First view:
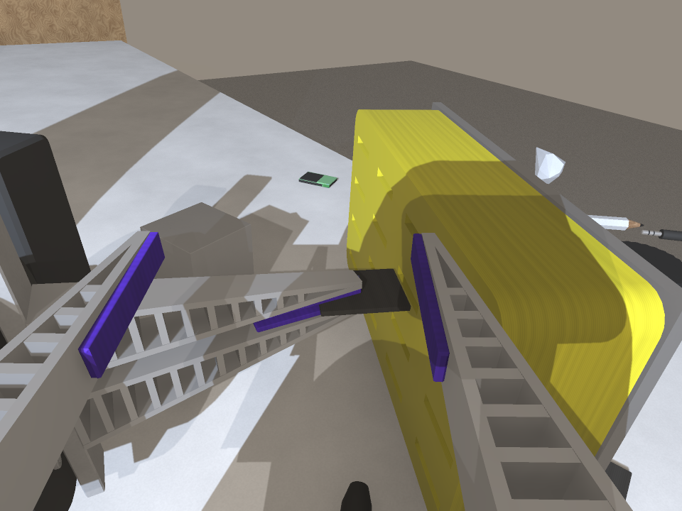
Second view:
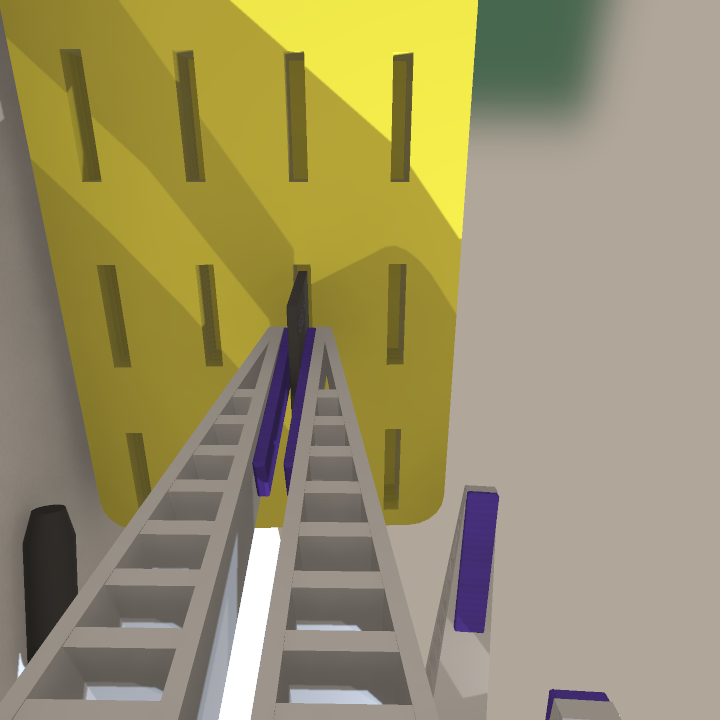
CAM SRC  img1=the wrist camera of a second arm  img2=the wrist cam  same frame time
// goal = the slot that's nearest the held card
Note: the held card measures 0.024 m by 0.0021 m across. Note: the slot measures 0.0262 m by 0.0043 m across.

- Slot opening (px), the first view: (407, 289)
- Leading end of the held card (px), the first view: (401, 288)
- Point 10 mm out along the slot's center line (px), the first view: (381, 290)
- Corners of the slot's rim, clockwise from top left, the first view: (398, 265), (418, 306), (416, 315), (397, 274)
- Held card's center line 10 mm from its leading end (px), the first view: (375, 289)
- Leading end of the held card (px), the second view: (304, 319)
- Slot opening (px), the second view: (303, 316)
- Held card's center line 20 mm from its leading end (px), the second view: (299, 346)
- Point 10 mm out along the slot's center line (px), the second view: (300, 329)
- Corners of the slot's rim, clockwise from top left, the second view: (292, 264), (310, 264), (313, 365), (296, 365)
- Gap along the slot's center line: 2 mm
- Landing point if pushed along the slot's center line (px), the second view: (305, 316)
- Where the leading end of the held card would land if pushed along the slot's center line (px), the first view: (407, 288)
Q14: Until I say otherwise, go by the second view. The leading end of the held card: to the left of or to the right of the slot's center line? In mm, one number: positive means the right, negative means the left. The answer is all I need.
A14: 0
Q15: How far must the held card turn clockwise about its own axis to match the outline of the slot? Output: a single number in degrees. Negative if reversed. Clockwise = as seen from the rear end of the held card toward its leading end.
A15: 0
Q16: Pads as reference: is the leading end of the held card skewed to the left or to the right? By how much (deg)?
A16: Left, 3 deg
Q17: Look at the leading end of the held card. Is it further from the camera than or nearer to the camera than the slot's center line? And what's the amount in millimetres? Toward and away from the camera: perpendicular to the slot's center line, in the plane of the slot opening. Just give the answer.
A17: 0 mm
